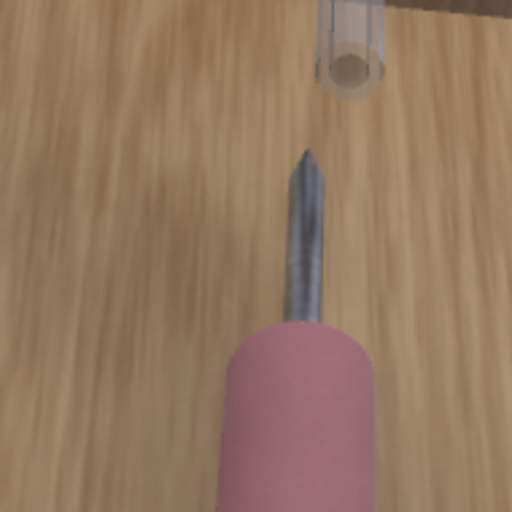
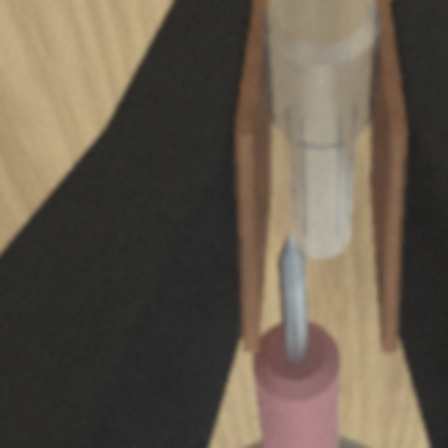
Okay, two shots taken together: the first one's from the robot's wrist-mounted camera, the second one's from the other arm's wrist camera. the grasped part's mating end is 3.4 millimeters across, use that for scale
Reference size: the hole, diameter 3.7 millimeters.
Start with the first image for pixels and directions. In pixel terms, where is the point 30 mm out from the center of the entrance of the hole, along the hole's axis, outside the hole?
(344, 290)
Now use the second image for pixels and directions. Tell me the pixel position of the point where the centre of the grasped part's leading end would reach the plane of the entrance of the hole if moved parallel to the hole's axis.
(288, 202)
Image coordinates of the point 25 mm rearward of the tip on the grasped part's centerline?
(295, 335)
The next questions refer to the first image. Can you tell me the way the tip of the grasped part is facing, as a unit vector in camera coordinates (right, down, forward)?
[0.07, -0.77, 0.64]
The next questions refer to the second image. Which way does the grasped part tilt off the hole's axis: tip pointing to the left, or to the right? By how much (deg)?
0°
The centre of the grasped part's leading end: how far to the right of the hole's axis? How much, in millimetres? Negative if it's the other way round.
-3.4
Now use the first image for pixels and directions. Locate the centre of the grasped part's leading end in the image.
(308, 151)
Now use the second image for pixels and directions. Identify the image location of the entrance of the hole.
(321, 232)
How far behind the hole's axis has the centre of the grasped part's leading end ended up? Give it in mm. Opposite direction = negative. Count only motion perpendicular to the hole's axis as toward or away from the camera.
3.6
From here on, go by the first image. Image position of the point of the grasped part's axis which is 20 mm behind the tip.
(303, 287)
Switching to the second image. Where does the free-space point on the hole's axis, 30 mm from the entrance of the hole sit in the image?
(320, 345)
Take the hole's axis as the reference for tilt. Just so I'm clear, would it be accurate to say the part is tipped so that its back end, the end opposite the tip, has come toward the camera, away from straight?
Yes
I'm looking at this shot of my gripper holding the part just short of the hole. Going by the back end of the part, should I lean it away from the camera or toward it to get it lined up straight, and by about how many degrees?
Away from the camera, 3°
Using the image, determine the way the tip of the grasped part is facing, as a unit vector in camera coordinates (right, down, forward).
[0.01, -0.62, -0.78]
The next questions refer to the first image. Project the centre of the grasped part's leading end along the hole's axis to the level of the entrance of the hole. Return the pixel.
(310, 103)
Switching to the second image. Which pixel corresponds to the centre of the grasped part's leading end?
(290, 234)
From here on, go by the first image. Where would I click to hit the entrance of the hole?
(349, 71)
